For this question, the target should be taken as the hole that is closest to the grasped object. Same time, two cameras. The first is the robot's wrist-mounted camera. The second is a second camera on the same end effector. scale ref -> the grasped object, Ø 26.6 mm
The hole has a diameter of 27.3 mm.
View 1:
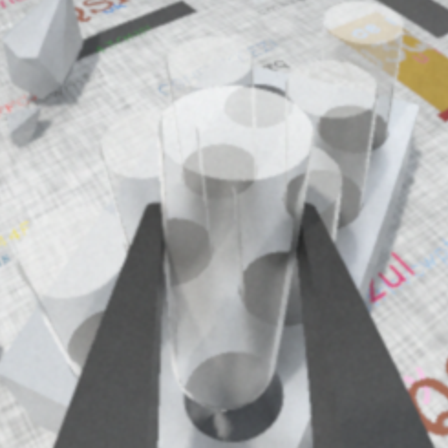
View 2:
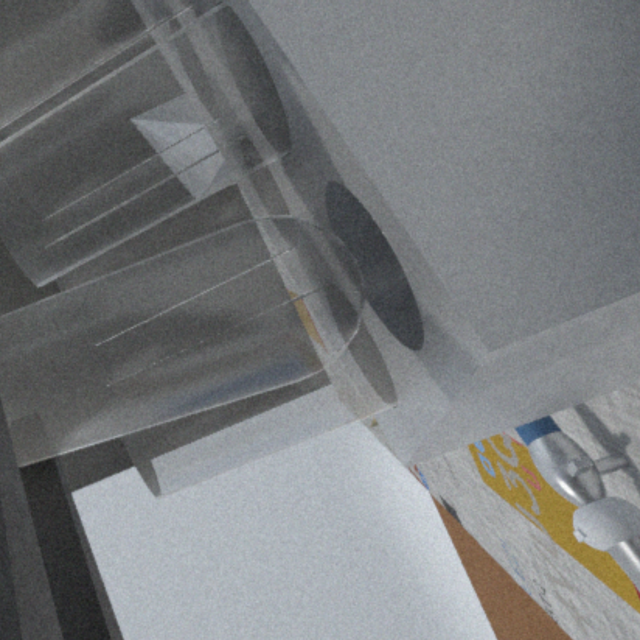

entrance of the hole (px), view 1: (233, 395)
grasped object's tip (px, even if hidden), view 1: (222, 383)
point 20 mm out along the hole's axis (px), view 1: (230, 362)
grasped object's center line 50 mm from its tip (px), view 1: (229, 264)
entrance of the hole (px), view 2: (371, 266)
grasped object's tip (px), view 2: (356, 271)
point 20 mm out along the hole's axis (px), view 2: (236, 329)
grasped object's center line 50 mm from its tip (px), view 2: (49, 378)
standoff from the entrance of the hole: 1.0 mm
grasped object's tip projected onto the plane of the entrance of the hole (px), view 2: (363, 267)
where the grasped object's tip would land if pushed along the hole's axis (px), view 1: (222, 385)
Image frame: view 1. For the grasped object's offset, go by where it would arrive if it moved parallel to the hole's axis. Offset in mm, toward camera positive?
-3.5 mm
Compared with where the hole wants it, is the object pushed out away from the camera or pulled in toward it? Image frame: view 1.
Pushed out
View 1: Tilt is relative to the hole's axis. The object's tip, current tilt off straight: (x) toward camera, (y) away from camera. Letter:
x
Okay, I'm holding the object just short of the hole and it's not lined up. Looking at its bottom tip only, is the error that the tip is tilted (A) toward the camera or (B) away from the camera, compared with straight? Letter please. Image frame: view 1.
A
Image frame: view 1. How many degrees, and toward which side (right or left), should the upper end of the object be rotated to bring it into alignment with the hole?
5° to the left
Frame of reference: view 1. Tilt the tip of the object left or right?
Right
